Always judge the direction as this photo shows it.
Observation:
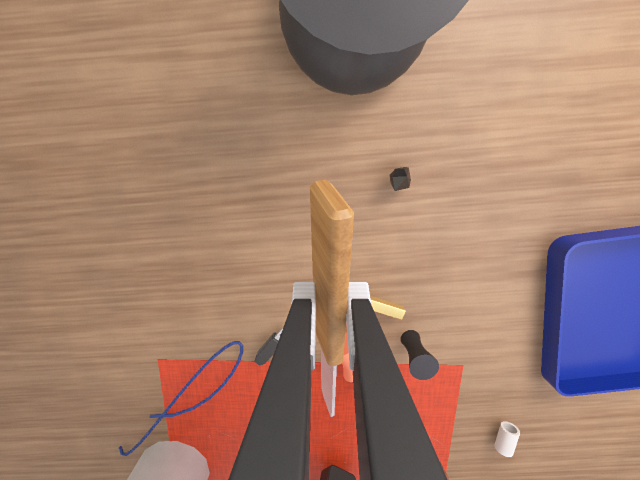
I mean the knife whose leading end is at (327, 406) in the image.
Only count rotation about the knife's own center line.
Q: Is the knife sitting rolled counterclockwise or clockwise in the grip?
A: Counterclockwise
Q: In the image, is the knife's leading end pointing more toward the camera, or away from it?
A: Away
